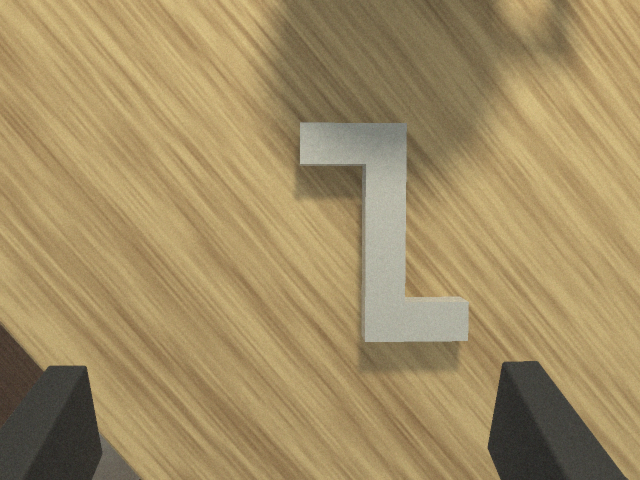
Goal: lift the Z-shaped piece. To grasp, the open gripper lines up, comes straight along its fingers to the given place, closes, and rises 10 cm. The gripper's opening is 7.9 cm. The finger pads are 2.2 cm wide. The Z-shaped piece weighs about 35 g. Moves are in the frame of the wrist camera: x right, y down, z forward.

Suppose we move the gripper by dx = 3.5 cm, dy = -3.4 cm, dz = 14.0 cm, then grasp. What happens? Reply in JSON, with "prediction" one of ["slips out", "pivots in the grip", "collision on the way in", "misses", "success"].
{"prediction": "success"}

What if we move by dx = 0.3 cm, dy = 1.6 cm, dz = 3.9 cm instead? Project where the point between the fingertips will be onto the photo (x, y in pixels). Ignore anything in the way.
(315, 428)

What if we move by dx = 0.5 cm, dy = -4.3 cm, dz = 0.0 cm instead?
(323, 193)

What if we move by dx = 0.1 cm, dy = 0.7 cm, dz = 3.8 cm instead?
(308, 393)

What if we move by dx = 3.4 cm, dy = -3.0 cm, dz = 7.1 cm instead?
(410, 250)
